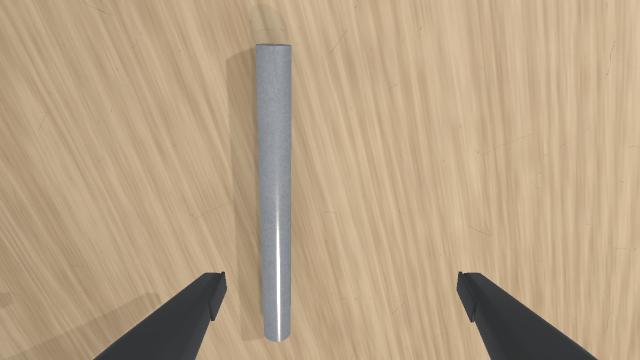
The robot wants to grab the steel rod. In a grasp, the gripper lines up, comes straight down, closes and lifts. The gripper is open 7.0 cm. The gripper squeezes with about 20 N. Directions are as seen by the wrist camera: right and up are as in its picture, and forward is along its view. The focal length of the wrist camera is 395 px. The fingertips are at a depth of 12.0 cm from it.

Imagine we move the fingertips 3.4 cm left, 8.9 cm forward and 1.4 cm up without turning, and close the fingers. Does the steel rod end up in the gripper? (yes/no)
no
